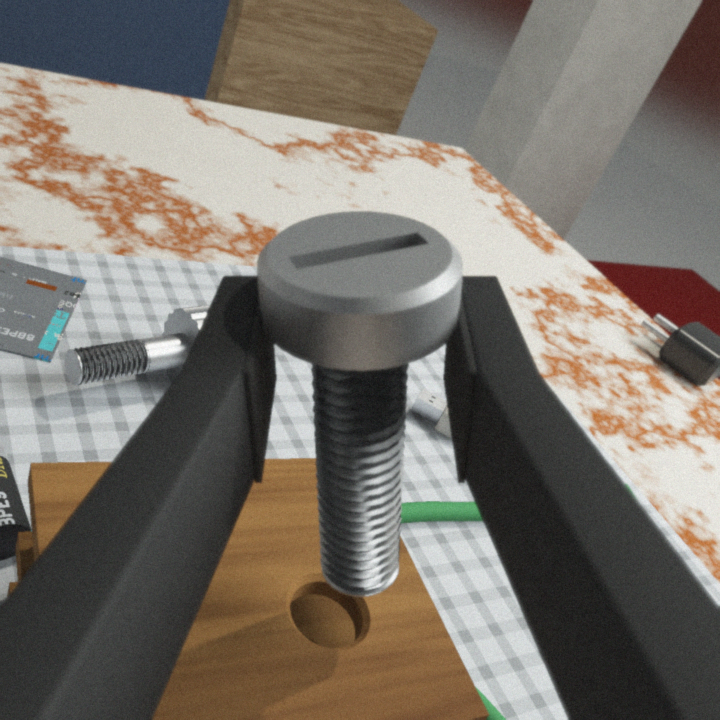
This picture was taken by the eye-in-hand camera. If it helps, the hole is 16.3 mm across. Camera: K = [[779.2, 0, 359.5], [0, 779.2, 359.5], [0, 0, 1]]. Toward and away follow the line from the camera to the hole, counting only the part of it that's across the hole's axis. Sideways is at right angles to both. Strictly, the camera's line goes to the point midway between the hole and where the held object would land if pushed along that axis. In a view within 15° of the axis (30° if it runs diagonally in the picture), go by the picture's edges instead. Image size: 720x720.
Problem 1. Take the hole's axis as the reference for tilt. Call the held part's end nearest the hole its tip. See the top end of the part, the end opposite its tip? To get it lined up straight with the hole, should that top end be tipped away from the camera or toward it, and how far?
Away from the camera, 9 degrees.
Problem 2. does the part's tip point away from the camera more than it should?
yes
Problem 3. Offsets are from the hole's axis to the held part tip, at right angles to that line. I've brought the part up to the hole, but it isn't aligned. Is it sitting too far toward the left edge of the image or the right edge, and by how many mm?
The right edge, 1.2 mm
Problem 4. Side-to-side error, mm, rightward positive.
1.2 mm
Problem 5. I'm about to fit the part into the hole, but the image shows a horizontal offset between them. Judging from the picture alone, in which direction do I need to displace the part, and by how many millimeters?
Left, 1.2 mm.
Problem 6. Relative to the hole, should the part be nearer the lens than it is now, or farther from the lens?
Farther
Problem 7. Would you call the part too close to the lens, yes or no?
Yes
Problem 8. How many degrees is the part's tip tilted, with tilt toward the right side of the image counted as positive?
19°
